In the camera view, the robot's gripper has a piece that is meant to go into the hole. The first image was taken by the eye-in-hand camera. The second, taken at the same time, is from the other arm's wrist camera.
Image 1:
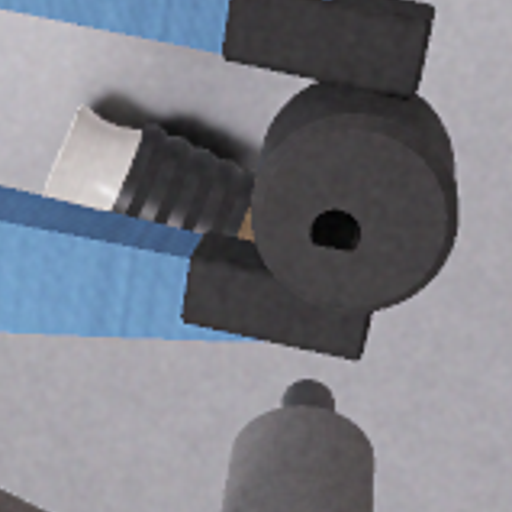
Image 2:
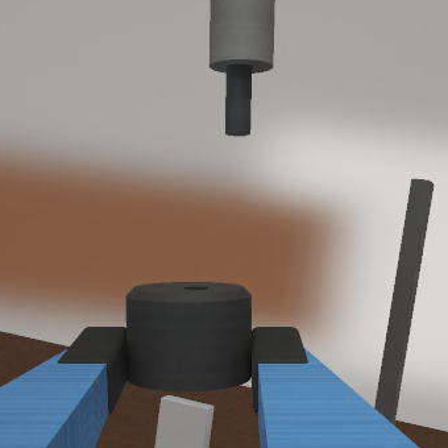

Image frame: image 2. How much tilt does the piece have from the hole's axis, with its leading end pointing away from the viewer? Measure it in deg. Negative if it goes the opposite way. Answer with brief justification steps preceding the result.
If it were straight, the piece would be seen about 96° from end-on
It's seen about 96° from end-on
Its rear end leans 96 - 96 = 0°
=> 0
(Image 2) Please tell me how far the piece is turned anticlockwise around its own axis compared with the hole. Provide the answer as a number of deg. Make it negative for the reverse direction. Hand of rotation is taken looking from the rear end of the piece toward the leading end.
+11
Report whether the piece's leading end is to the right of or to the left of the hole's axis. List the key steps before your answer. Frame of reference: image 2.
Leading end at [239, 134], hole at [198, 288]
Gap along the axis ≈ 28.7 mm
Pushed straight in, it lands at [239, 288]
Its miss has a component of 40.7 px to the right
Scale that way ≈ 5.23 px/mm
Offset = 40.7 / 5.23 = 7.8 mm
=> Right
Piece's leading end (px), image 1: [308, 401]
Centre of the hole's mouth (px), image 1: [335, 234]
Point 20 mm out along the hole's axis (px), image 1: [330, 301]
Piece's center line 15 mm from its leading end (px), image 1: [301, 473]
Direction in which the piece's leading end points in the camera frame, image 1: [0.02, -0.48, 0.87]
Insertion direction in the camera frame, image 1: [0.02, -0.47, 0.88]
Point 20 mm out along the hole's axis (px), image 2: [198, 182]
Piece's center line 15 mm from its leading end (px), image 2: [241, 51]
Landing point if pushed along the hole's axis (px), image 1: [318, 294]
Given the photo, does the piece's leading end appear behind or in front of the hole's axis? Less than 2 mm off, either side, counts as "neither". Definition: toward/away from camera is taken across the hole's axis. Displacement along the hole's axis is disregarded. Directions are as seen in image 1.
Behind
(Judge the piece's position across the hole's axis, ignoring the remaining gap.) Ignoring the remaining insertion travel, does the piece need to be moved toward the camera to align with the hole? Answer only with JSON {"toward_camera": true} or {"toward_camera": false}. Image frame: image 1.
{"toward_camera": true}
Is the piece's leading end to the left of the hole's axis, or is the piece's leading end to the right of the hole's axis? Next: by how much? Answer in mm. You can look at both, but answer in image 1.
1.3 mm left
